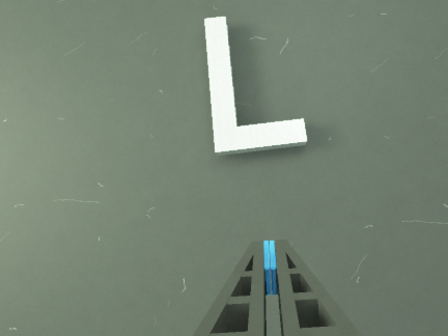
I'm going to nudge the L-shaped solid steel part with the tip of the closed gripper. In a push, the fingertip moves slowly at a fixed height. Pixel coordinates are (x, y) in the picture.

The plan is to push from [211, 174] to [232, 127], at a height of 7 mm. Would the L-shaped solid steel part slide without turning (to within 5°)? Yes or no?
Yes
